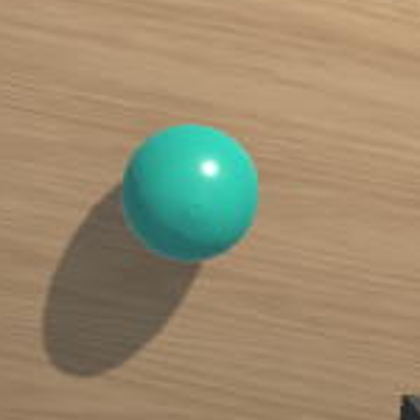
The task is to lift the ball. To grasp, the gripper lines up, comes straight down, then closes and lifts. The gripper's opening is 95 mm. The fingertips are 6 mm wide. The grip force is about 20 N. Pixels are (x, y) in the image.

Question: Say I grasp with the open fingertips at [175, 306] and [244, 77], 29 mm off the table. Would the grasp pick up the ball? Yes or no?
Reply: Yes
